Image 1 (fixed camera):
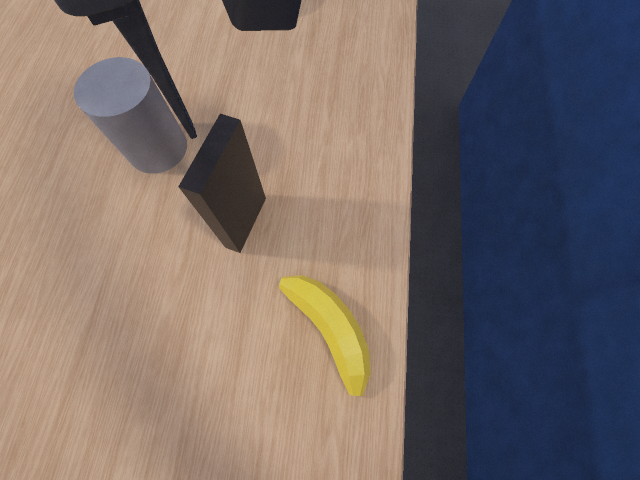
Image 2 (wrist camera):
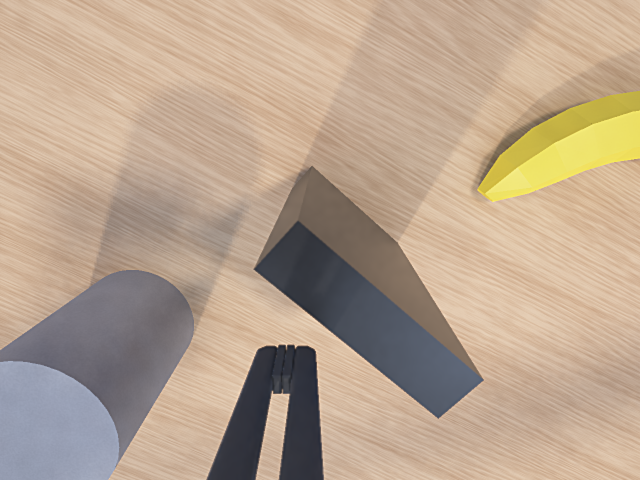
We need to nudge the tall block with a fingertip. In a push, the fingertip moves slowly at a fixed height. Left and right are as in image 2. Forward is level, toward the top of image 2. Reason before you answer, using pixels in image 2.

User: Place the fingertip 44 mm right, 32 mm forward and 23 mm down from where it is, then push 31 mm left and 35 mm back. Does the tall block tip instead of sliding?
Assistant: Center of mass: [354, 250]
Path: [438, 216] to [332, 321]
The push is 105 mm up, and the edge of the base is 8 mm past the center of mass.
Tipping takes table friction over about 0.1, and most tables have more.
Answer: Yes.
